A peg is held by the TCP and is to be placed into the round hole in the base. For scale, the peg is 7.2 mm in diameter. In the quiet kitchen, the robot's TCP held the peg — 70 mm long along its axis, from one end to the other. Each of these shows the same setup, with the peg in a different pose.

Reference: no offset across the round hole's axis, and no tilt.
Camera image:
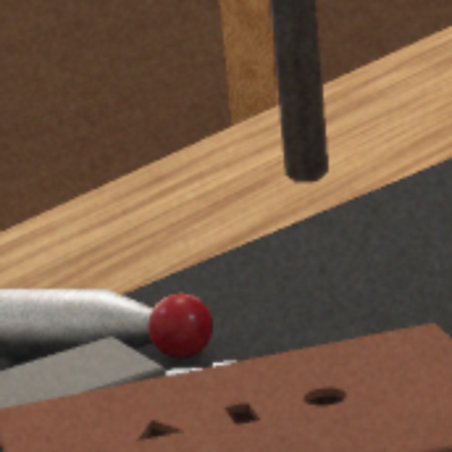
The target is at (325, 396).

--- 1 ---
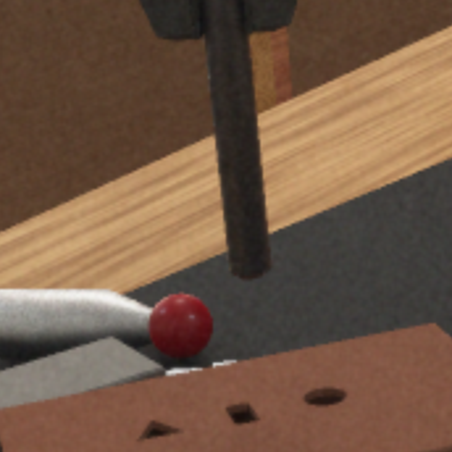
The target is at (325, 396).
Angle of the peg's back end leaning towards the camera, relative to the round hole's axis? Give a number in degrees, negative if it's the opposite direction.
0
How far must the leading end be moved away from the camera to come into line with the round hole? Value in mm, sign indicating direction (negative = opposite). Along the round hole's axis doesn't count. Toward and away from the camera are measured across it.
0.0
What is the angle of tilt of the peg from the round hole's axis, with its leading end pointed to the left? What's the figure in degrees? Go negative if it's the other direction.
0

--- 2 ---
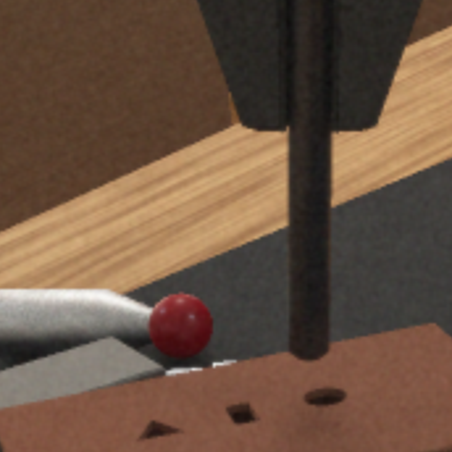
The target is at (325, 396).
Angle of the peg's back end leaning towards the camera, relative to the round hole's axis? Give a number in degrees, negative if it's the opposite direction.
3
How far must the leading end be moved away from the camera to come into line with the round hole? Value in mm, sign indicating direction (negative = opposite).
0.6
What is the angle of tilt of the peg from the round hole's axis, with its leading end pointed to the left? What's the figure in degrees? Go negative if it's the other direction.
5

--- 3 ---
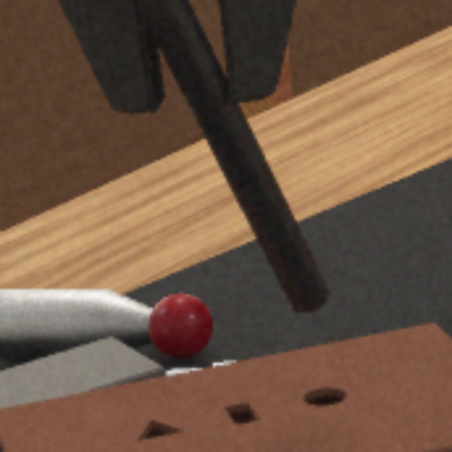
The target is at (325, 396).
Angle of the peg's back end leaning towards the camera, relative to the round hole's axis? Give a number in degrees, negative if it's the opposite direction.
12
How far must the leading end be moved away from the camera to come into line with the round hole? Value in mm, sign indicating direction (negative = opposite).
1.5
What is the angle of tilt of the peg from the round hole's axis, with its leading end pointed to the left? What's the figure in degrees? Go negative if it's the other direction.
-19

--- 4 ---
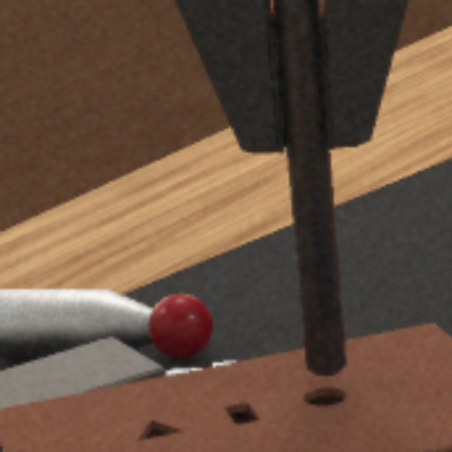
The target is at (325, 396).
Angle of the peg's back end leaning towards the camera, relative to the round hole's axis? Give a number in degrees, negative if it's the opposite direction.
0
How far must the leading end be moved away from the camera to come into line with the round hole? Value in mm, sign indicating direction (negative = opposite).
-4.7
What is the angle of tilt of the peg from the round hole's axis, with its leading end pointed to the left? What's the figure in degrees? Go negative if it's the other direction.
0
